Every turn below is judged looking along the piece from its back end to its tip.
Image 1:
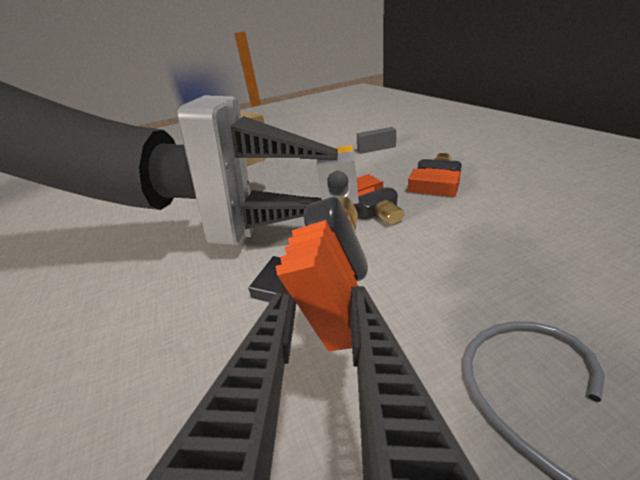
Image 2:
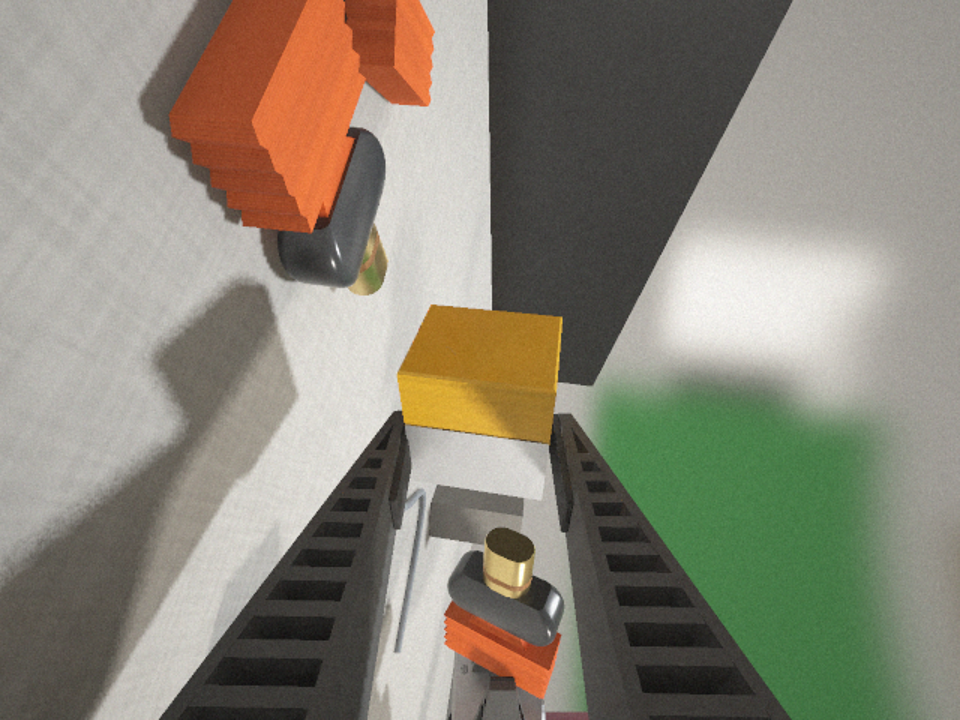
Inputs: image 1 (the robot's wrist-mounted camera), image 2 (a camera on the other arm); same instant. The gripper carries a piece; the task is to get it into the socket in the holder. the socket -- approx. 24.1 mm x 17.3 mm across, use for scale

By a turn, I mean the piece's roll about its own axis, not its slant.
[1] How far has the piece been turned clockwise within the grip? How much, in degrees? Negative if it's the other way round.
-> -26.0
